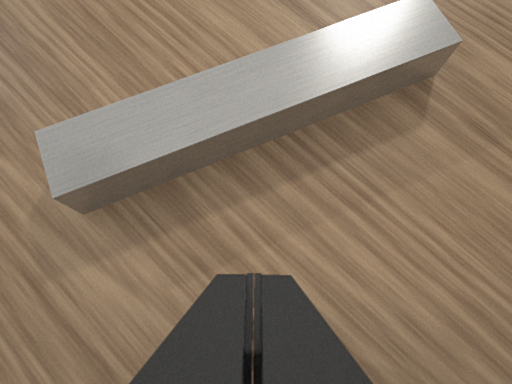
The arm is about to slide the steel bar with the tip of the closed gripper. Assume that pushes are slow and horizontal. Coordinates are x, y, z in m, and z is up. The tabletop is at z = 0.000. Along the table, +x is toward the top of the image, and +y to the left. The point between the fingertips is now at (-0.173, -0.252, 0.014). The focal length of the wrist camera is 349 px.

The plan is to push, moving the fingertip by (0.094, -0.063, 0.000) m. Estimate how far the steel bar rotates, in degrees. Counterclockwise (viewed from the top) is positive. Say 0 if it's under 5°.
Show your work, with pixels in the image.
The push goes from (253, 295) to (422, 32).
In the image, it goes mostly up.
The center of mass is at (259, 100). Projected to the push's height, it's at (259, 93).
The push's line passes right of the center of mass.
Pushing up, right of the center of mass, turns it counterclockwise.
Answer: 12

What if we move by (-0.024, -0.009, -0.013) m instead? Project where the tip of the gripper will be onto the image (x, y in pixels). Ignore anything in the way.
(283, 377)
